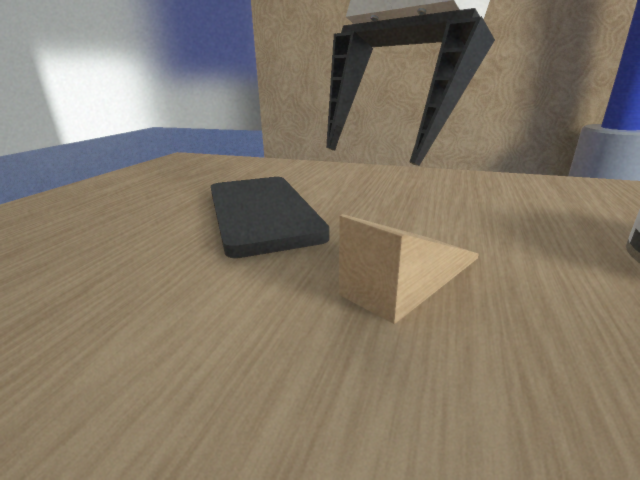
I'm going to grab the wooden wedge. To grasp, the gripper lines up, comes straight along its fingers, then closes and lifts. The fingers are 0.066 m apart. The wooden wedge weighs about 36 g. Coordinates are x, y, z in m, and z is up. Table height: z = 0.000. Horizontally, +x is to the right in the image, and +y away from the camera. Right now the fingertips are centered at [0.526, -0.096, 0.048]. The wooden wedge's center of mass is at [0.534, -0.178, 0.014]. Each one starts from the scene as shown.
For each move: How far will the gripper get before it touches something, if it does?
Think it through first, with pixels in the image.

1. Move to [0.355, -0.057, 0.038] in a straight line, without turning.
Path of the gripper's tip: [368, 155] to [142, 161]
Height above the table: 0.048 m to 0.038 m
Nothing is in the way.
Answer: All the way

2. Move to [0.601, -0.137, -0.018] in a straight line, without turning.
Path of the gripper's tip: [368, 155] to [490, 271]
Height above the table: 0.048 m to -0.018 m
After 0.077 m, a finger hits the table at [514, 255].
Answer: About 0.077 m

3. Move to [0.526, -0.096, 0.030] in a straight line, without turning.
Path of the gripper's tip: [368, 155] to [367, 181]
Height above the table: 0.048 m to 0.030 m
Nothing is in the way.
Answer: All the way
